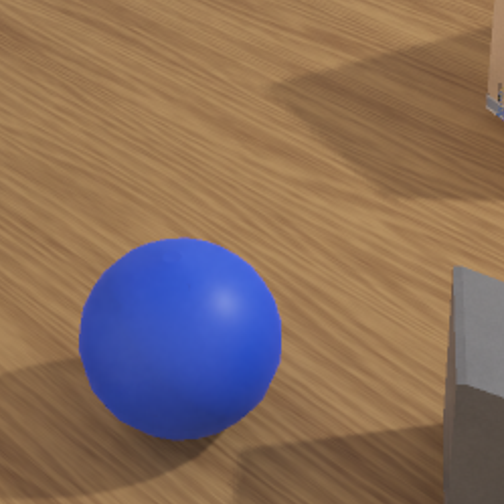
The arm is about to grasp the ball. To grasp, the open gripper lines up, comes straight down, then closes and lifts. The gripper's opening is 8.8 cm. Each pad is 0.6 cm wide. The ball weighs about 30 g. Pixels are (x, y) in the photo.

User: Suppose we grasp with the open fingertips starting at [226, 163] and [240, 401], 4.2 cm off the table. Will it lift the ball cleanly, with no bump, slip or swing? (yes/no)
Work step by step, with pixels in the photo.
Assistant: Way in: clear.
The fingers overlap it by 0.1 cm from their tips.
They meet a corner or a slope.
That's too steep for friction to hold.
Answer: no
